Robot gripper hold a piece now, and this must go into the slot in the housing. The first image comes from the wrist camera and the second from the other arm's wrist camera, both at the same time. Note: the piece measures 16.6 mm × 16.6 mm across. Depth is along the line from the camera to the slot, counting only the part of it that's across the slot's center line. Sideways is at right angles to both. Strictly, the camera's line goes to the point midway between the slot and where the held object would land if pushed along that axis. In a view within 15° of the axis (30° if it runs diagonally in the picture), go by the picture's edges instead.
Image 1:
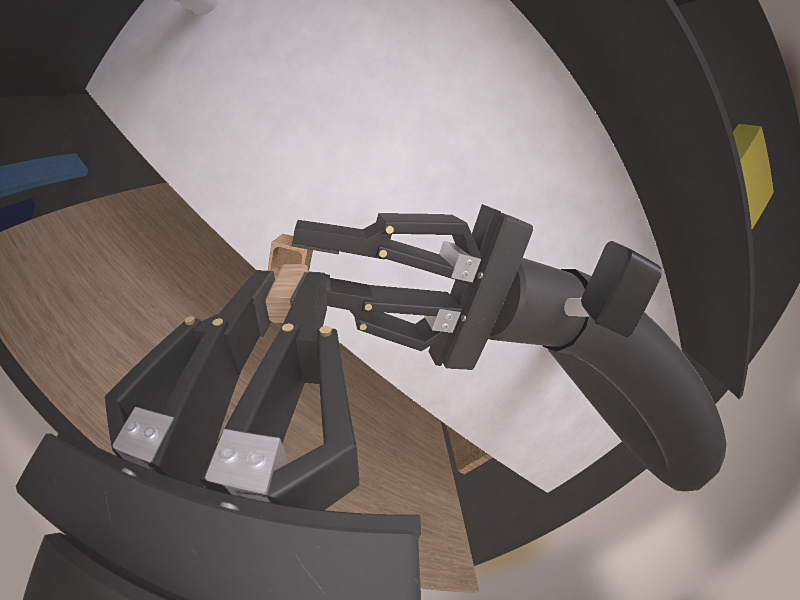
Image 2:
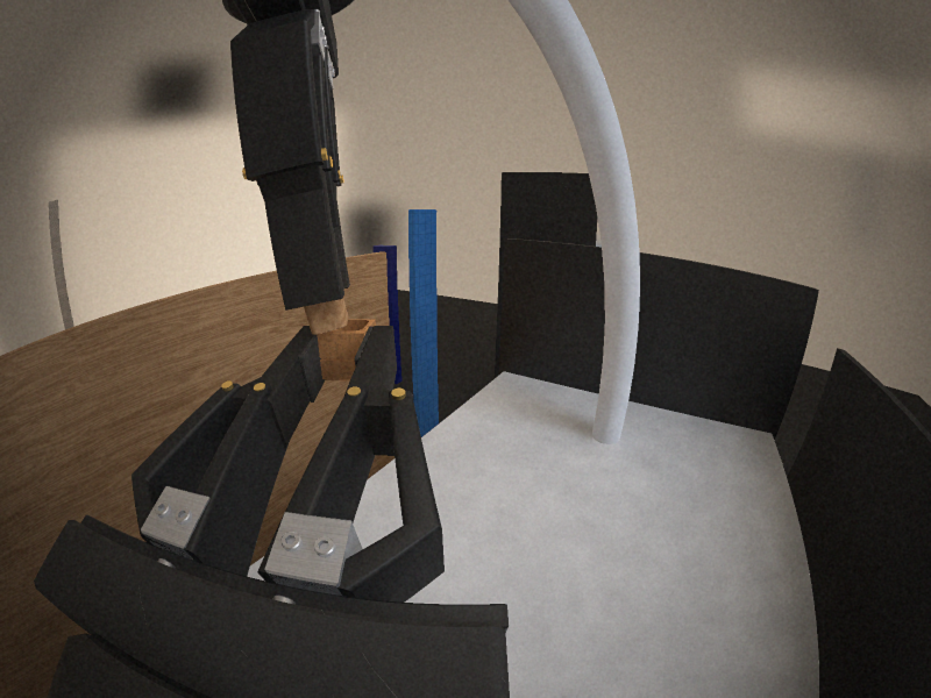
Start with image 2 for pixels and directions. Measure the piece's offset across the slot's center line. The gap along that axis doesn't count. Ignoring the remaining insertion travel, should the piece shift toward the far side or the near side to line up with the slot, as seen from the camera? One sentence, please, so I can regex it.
It should shift toward the far side.
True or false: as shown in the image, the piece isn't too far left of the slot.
False
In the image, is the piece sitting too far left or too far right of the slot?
Left
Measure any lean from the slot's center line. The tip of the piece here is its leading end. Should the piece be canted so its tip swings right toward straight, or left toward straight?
Left
